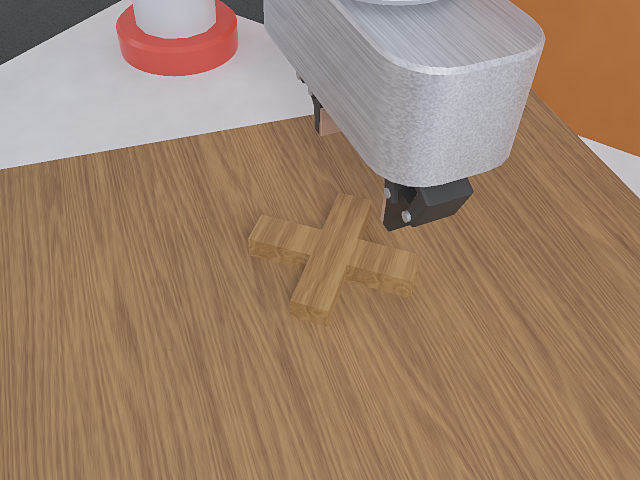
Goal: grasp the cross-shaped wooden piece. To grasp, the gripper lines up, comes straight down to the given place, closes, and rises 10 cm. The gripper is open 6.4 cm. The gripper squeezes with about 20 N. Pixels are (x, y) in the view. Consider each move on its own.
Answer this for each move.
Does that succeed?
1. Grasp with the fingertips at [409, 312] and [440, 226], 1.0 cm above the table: Yes
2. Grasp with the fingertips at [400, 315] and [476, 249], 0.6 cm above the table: No
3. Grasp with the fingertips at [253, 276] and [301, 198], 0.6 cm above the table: Yes
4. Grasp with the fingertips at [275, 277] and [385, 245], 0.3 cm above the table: Yes
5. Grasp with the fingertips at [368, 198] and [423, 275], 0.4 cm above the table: No
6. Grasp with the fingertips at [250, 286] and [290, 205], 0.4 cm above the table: Yes
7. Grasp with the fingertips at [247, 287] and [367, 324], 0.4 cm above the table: Yes
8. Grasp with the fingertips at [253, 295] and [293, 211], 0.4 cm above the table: Yes
